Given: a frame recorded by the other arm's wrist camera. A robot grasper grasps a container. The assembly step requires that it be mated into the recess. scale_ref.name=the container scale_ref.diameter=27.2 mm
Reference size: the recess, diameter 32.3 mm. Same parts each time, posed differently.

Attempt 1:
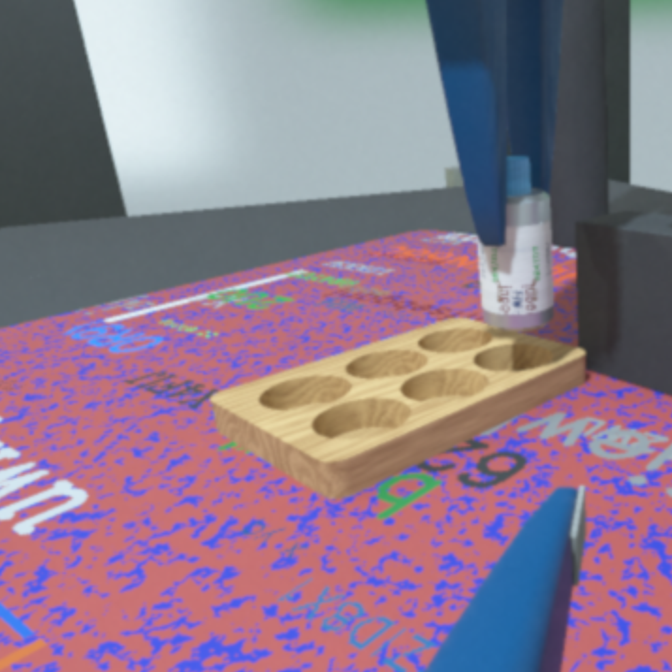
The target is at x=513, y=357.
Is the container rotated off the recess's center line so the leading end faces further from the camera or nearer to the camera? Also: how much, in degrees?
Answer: 0.9° further
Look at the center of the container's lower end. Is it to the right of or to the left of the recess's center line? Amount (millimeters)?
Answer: 3 mm right
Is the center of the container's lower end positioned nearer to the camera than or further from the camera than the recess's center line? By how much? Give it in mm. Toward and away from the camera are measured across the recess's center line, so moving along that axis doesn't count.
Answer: 7 mm nearer

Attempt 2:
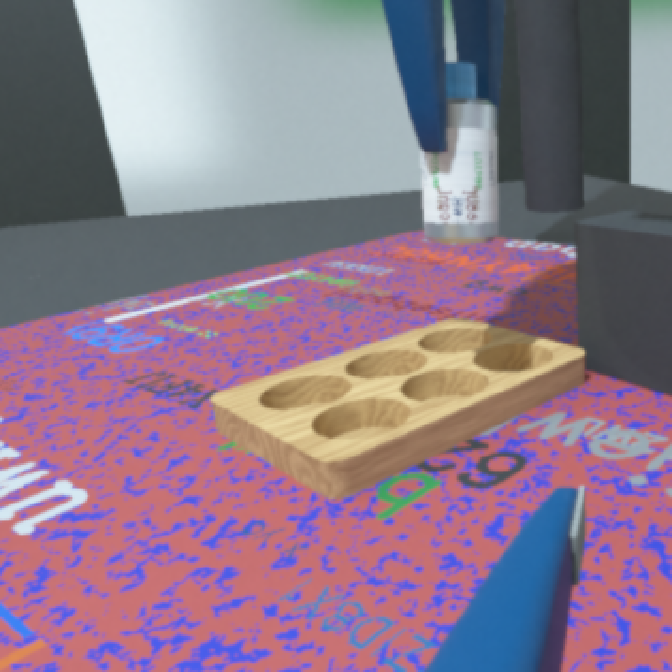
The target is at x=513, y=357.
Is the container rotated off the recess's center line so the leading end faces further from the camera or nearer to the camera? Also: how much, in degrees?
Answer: 6.1° nearer
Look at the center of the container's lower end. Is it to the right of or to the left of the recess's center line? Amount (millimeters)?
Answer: 16 mm left
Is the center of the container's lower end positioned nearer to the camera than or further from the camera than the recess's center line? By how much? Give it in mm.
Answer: 3 mm nearer

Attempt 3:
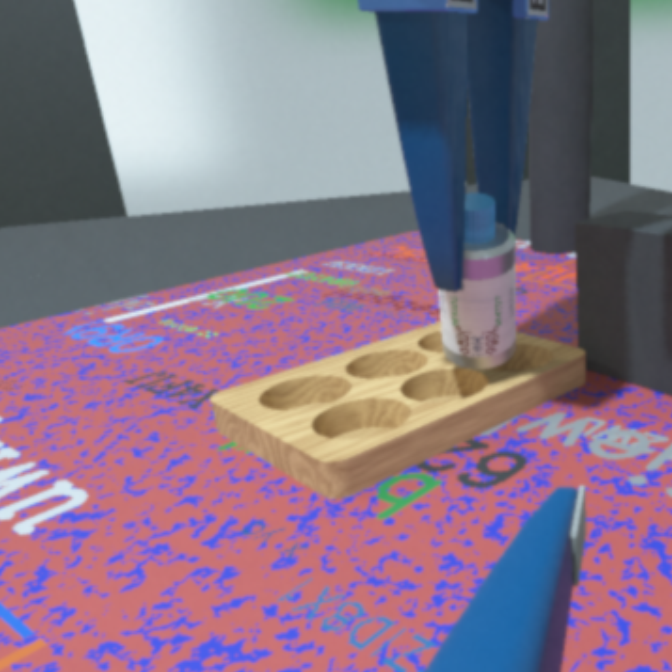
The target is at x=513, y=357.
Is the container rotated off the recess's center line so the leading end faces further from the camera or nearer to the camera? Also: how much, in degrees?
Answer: 16.6° further
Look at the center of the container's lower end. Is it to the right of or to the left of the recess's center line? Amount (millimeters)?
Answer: 13 mm left
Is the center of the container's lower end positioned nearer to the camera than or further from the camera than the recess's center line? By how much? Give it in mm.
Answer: 13 mm nearer

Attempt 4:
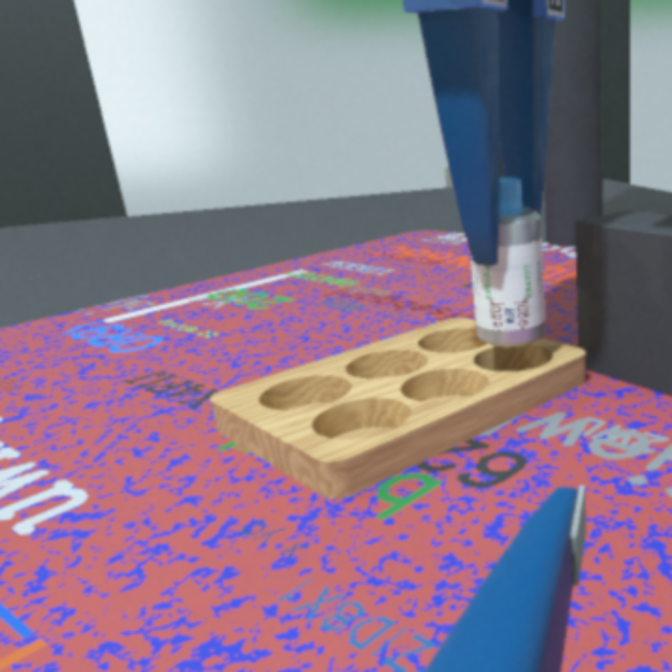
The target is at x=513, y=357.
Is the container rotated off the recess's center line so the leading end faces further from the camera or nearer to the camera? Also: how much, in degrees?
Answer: 0.0°
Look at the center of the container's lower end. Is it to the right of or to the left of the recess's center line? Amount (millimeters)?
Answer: 0 mm
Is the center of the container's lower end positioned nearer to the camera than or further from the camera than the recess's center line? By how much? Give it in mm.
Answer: 0 mm

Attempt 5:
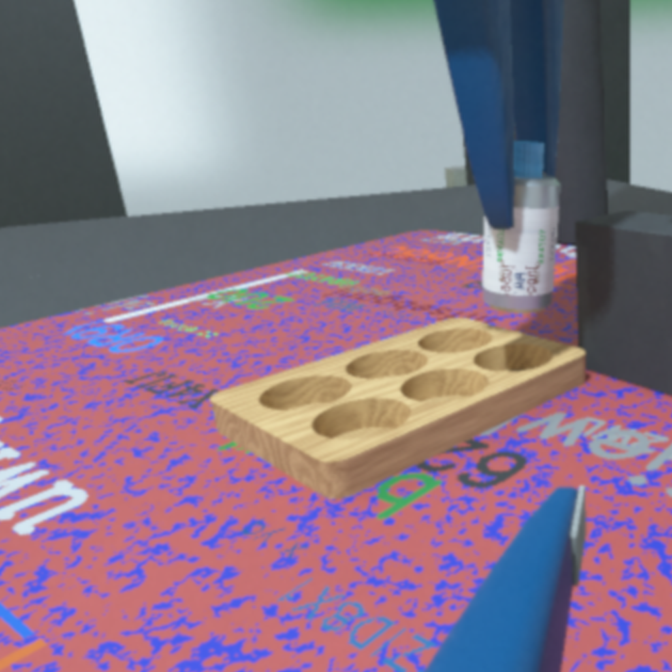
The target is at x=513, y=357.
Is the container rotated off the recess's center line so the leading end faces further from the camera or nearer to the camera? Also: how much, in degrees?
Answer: 0.9° nearer
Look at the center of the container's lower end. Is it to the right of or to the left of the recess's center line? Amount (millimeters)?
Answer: 3 mm right
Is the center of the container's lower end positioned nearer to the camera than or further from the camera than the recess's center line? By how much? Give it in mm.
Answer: 1 mm nearer

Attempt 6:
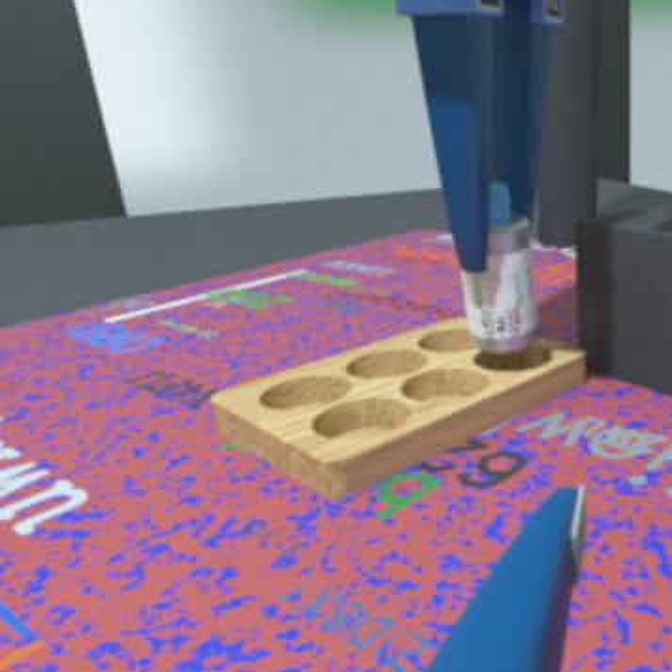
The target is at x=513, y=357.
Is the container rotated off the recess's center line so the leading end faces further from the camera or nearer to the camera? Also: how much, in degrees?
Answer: 4.0° further
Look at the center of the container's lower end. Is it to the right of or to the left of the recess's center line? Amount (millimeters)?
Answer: 3 mm left
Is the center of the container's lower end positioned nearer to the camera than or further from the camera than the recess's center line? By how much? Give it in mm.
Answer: 1 mm nearer

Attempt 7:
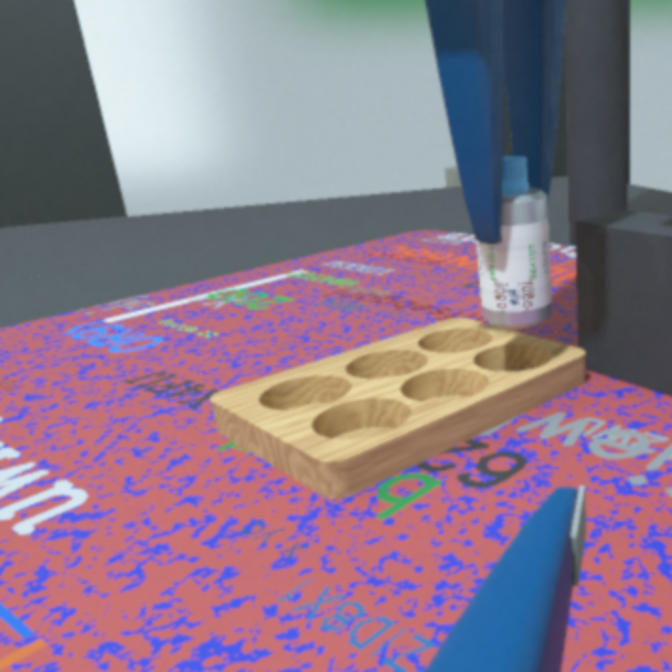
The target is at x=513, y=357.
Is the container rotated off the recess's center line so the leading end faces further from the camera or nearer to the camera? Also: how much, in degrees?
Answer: 0.8° further
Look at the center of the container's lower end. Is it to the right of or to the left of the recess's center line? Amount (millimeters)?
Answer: 3 mm right
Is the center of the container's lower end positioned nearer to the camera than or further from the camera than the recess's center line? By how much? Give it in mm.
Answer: 1 mm nearer
